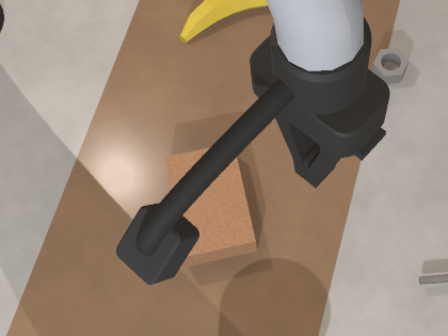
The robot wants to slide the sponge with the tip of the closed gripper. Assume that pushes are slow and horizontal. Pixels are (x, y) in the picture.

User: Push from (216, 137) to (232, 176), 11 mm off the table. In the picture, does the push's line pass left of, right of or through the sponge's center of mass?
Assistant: Right of it

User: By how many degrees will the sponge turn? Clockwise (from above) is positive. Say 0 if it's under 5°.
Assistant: 21
